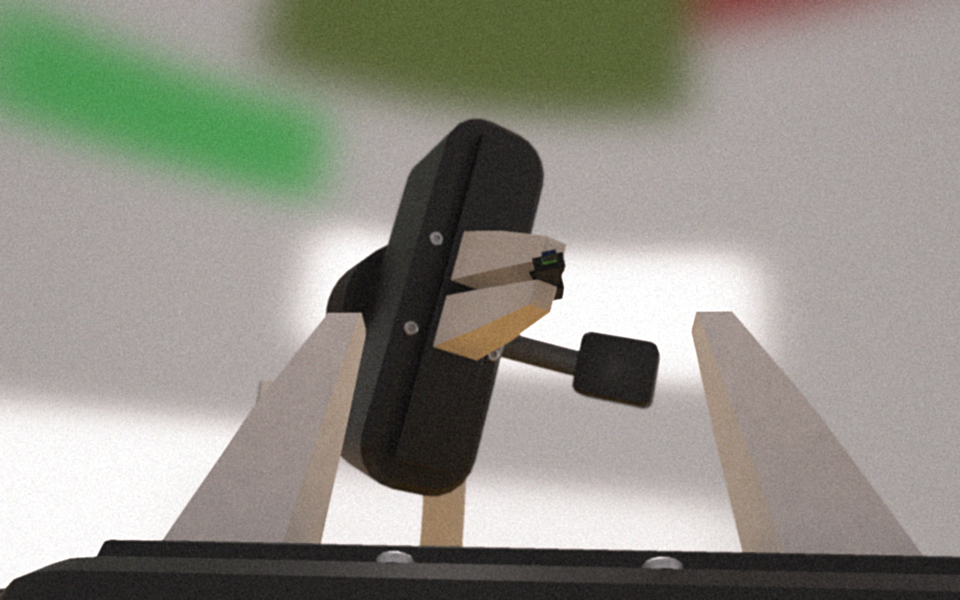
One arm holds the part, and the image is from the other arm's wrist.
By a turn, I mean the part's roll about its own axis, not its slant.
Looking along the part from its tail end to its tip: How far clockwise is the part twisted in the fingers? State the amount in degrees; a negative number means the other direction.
25
